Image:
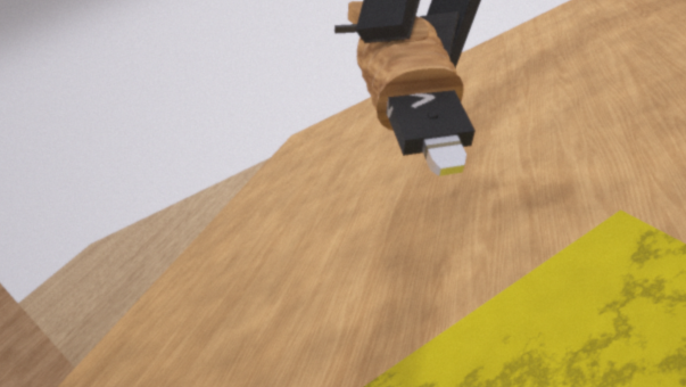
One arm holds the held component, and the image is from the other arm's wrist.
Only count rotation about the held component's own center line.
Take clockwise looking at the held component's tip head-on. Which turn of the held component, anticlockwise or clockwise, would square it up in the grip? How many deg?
Anticlockwise, 29 deg

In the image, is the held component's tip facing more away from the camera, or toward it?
Toward

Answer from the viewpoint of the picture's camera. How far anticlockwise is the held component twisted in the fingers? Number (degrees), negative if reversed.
-29

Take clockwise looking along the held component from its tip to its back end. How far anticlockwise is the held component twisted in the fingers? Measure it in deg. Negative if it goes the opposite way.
-29

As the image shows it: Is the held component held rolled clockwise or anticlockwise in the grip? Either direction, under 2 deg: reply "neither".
Clockwise
